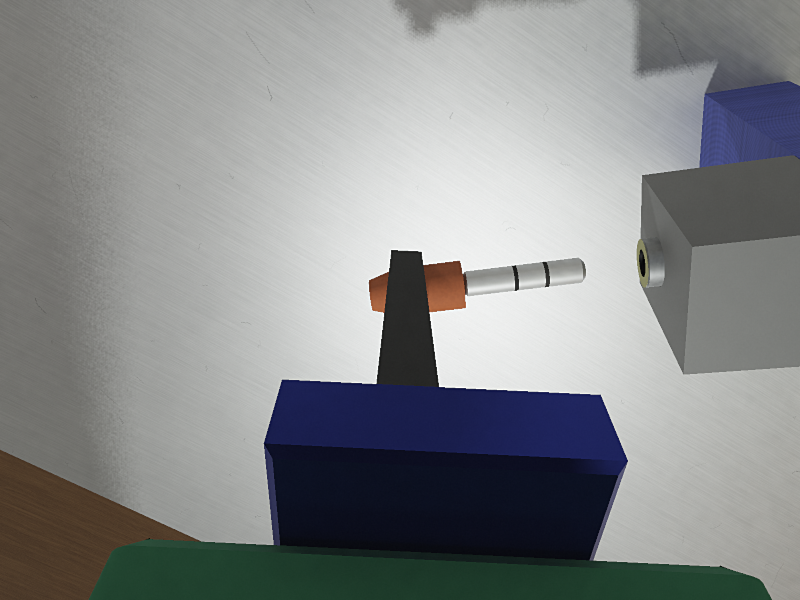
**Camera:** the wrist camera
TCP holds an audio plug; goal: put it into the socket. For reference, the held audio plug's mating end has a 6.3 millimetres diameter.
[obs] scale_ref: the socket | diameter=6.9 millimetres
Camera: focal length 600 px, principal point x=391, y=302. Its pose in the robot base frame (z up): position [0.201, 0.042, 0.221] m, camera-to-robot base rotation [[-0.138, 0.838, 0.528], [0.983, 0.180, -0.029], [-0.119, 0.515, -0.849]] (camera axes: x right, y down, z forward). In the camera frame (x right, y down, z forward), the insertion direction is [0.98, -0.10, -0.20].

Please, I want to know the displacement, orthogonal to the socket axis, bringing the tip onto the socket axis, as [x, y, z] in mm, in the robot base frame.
[0.0, 0.0, -0.1]
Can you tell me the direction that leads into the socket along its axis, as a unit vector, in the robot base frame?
[-0.32, 0.95, 0.00]
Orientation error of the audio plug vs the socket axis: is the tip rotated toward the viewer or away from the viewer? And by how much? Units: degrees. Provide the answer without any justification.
8 deg away
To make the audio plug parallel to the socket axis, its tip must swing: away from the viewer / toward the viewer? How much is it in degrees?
8 deg toward
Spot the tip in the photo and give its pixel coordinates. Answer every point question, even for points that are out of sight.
x=583, y=269
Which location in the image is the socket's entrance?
x=642, y=263
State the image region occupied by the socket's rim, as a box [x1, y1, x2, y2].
[639, 249, 645, 277]
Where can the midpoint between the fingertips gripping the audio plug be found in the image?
x=404, y=281
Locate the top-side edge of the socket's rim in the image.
x=641, y=249
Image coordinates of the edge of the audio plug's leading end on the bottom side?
x=584, y=278
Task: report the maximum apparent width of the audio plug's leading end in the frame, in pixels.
18
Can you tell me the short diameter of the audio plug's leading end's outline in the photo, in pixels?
5
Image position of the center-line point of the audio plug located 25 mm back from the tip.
x=482, y=282
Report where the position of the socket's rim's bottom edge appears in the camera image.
x=643, y=277
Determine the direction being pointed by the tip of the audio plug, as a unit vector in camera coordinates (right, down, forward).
[0.99, -0.12, -0.06]
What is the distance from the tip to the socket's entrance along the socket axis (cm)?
1.38
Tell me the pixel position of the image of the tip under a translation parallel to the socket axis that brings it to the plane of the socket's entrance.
x=642, y=263
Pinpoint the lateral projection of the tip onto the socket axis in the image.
x=583, y=269
